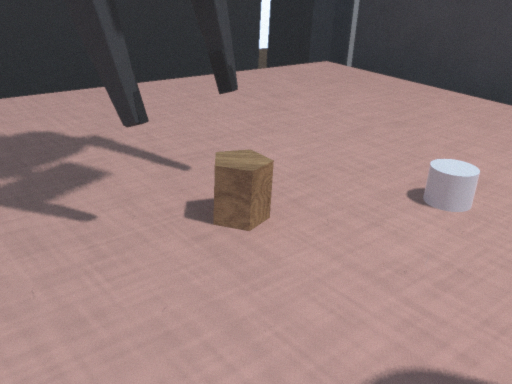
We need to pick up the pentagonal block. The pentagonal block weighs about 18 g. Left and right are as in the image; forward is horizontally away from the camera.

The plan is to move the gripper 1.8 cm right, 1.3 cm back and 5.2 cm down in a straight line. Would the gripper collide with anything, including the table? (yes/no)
no
